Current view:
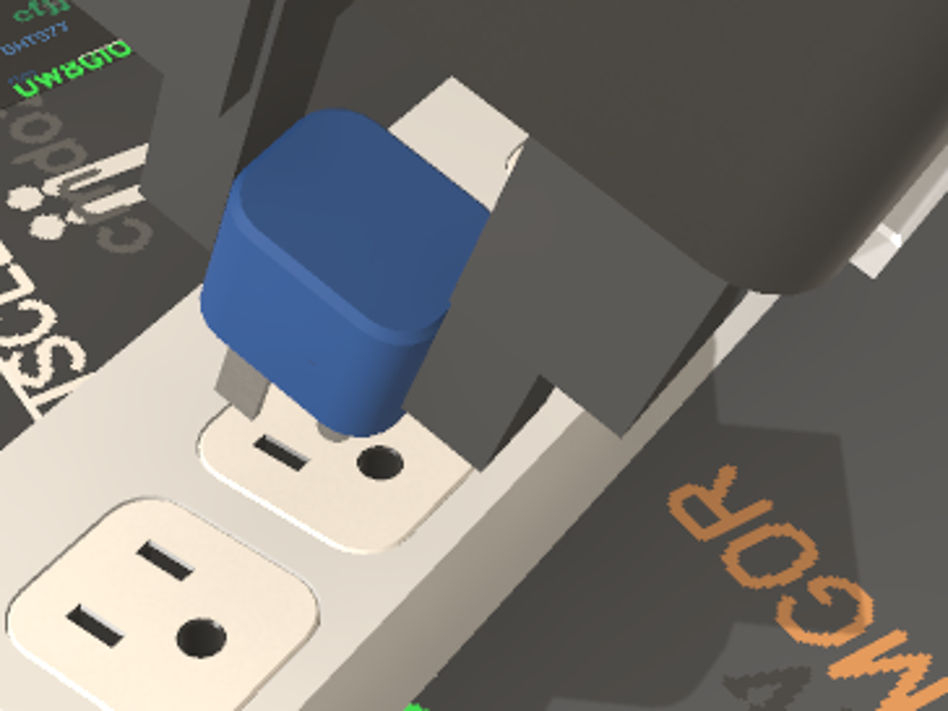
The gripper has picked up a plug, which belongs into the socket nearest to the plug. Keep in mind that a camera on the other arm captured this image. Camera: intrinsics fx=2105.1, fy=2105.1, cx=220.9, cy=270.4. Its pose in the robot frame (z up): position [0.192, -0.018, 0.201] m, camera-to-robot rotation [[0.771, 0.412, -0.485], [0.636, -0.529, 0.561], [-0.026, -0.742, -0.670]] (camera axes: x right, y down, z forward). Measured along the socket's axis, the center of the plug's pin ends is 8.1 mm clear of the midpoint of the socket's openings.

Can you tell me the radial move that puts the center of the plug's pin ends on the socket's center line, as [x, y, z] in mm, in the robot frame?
[4.4, 3.6, 0.0]

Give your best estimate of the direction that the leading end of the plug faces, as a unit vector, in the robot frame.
[-0.31, 0.09, -0.95]

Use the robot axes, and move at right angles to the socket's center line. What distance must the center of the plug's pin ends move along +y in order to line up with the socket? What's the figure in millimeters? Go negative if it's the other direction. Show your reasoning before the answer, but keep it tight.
Move right ≈ 5.7 mm, along [0.80, 0.60, 0.00]
Move to the far side ≈ 0.2 mm, along [-0.60, 0.80, 0.00]
y: 5.7 × 0.6 + 0.2 × 0.8 = 3.6 mm
Answer: 3.6

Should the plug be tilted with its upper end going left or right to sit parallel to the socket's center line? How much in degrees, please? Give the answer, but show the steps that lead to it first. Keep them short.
Leading end at [299, 398]
30 mm back along its center line: [349, 272]
If it were straight, that would be at [298, 217]
The difference has a component of 50.9 px right
At about 8.68 px/mm, that's 50.9 / 8.68 = 5.9 mm
Its upper end leans asin(5.9 / 30) = 11° that way, so its leading end points left
Answer: 11° left

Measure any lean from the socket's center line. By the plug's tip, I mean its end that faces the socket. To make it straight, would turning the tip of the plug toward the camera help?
Yes

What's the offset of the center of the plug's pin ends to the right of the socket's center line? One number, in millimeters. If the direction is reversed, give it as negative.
-5.7

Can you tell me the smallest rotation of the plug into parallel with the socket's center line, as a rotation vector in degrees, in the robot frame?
[-5, -18, 0]

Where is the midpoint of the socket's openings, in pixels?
[343, 442]

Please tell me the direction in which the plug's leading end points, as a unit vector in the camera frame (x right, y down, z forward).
[-0.16, 0.53, 0.83]

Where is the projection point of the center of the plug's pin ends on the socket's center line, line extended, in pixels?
[344, 397]

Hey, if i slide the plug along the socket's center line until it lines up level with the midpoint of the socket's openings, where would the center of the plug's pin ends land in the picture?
[299, 442]
